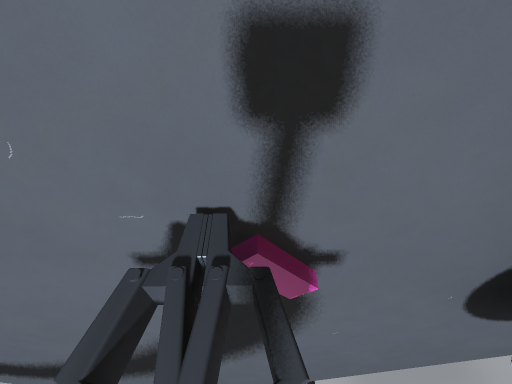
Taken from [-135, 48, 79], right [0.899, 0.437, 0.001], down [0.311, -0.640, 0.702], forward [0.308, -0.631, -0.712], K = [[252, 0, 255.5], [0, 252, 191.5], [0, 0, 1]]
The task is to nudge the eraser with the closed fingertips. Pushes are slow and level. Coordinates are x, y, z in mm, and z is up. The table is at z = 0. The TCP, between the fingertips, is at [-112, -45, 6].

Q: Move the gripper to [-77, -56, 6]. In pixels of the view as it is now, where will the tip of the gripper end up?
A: [268, 255]

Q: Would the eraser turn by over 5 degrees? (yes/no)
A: yes

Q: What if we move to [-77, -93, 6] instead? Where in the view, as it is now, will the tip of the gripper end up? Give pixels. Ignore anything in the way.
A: [240, 283]

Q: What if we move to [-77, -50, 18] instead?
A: [273, 271]
